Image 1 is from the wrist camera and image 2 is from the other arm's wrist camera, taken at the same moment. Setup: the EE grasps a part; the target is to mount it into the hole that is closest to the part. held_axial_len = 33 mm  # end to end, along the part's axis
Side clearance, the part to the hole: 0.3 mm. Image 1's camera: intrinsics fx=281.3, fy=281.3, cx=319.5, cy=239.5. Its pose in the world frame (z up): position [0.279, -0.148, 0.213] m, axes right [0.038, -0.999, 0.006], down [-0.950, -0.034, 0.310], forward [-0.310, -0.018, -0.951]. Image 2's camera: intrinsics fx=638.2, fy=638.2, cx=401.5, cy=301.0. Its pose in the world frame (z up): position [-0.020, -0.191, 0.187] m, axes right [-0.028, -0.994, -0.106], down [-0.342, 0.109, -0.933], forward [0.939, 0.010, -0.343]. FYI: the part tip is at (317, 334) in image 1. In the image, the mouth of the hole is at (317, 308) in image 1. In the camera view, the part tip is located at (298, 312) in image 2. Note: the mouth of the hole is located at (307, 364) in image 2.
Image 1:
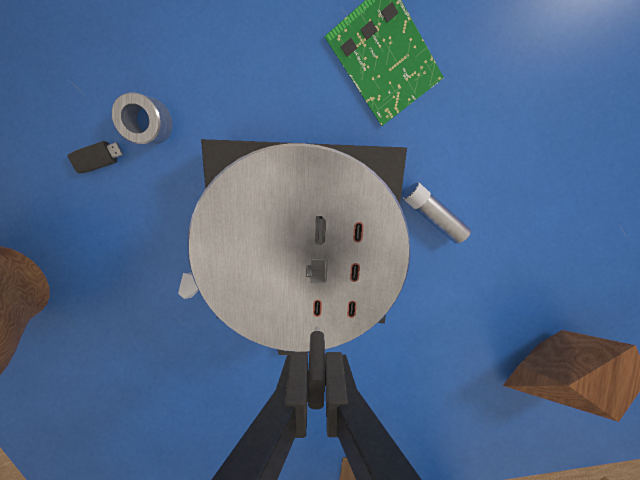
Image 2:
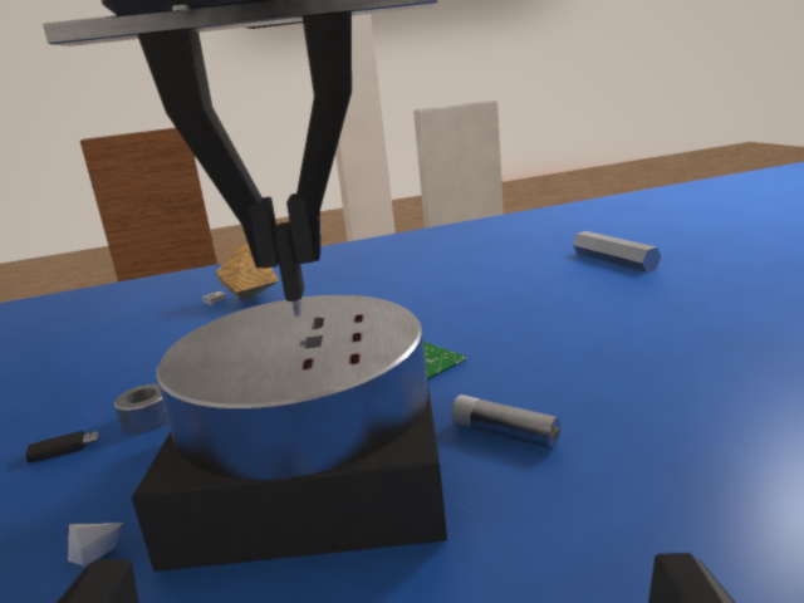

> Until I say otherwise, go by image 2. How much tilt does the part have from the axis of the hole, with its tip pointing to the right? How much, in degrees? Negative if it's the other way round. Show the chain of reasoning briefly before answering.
Tip at (298, 312)
30 mm back along its center line: (284, 233)
If it were straight, that would be at (284, 233)
The difference has a component of 0.3 px to the left
At about 2.88 px/mm, that's 0.3 / 2.88 = 0.1 mm
Its rear end leans asin(0.1 / 30) = 0° that way
Answer: 0

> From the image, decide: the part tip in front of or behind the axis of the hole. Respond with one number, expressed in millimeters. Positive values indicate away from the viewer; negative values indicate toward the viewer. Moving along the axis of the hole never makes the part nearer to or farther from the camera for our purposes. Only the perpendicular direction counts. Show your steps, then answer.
Image 2: tip at (298, 312), hole at (307, 364)
Image 1: tip at (317, 334), hole at (317, 308)
Let g be the gap along the axis, d the offset away from image 2's camera, and s the offset to the right in image 2
s ≈ -0.1 mm
In image 2 it looks 19.2 mm out along the axis: 0.91 g + 0.41 d = 19.2
In image 1 it looks 11.2 mm out along the axis: 0.53 g - 0.84 d - 0.13 s = 11.2
Solving: g = 21.1 mm, d = 0.0 mm
Answer: 0.0

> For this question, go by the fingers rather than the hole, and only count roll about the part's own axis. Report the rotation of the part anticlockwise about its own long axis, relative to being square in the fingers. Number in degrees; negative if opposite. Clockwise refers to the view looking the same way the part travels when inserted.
-3
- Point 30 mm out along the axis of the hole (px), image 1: (317, 347)
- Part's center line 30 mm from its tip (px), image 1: (316, 388)
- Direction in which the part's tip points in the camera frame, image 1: [0.00, -0.31, 0.95]
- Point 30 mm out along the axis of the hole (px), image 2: (294, 289)
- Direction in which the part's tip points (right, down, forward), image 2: [0.11, 0.93, 0.34]
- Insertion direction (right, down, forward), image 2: [0.11, 0.93, 0.34]
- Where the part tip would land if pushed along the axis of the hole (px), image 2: (307, 364)
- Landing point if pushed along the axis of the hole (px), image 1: (317, 308)
